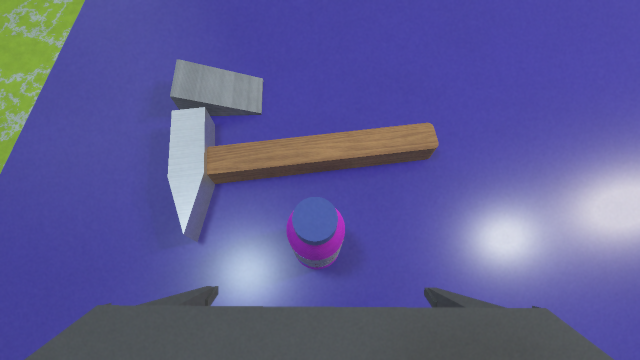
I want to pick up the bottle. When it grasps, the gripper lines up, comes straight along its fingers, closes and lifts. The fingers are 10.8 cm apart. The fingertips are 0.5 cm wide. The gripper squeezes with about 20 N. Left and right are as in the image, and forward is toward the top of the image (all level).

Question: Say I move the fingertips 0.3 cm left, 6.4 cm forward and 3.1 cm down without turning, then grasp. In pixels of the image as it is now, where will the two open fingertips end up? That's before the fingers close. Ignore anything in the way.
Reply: (239, 195) and (394, 195)

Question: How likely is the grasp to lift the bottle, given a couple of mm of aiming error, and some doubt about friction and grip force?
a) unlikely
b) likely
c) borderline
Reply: b
